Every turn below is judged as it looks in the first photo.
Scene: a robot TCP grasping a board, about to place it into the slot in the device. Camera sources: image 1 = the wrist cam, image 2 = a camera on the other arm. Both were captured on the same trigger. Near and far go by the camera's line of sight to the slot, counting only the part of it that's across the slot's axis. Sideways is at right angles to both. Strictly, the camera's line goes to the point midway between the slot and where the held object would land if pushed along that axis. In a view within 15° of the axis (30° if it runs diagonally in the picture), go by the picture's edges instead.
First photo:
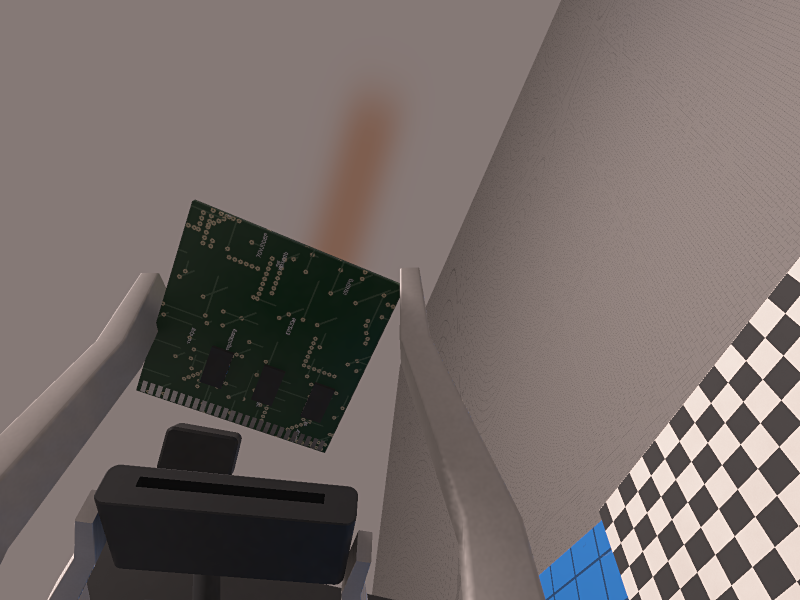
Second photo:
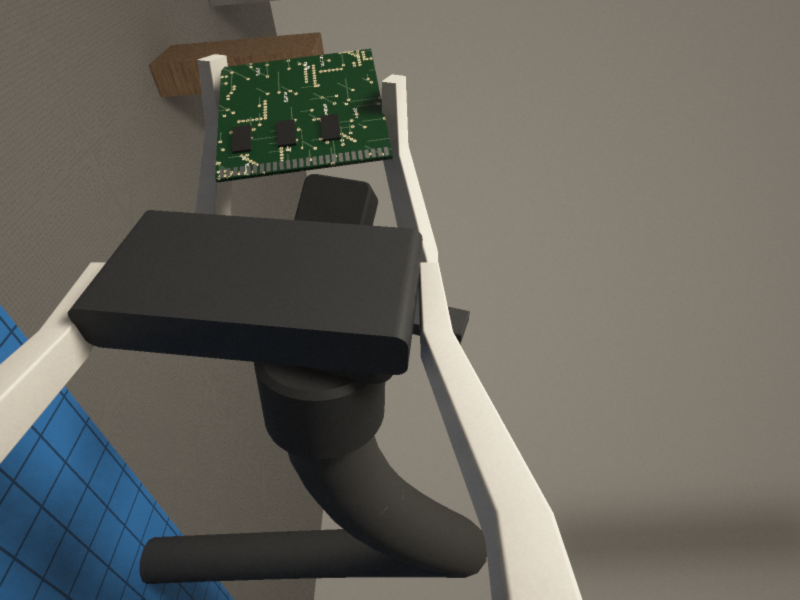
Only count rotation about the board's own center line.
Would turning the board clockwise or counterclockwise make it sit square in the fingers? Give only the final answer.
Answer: Clockwise
